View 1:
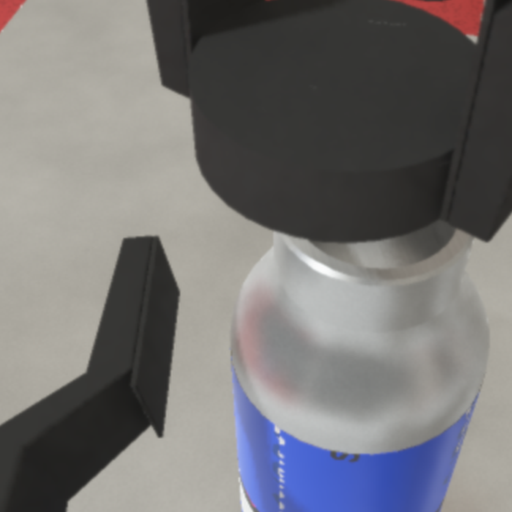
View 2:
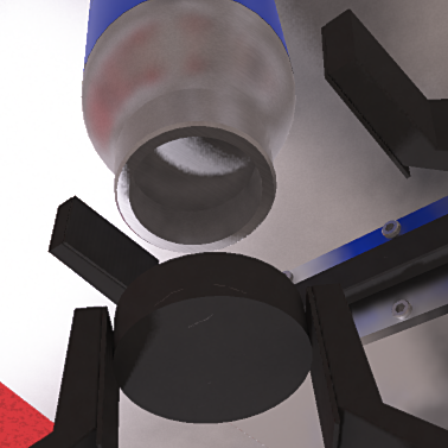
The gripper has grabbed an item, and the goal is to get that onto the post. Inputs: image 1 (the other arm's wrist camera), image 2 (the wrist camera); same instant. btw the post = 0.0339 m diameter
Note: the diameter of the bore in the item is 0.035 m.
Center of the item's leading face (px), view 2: (208, 321)
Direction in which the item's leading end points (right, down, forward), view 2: [-0.04, -0.75, 0.66]
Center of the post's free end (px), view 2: (195, 194)
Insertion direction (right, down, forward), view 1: [-0.06, 0.68, 0.73]
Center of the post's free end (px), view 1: (375, 206)
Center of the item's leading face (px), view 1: (337, 142)
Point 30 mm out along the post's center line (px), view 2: (203, 298)

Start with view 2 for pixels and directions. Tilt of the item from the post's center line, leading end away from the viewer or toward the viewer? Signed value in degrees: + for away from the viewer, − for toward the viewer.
0

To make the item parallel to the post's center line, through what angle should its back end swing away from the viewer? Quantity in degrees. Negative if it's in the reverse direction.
0
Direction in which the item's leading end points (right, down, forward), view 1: [-0.06, 0.68, 0.73]

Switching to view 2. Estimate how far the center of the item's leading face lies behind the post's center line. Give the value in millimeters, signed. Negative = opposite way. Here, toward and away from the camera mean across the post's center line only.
14.1

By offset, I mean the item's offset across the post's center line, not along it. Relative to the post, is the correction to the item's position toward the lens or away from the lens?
Toward the lens
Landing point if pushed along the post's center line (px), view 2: (202, 245)
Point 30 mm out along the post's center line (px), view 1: (394, 50)
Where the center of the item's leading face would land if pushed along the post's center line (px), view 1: (329, 257)

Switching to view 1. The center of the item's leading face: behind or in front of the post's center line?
In front

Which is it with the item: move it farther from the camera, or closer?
Move it farther from the camera, 12.6 mm.

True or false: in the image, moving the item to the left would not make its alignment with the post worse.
False

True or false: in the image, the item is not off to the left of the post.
False
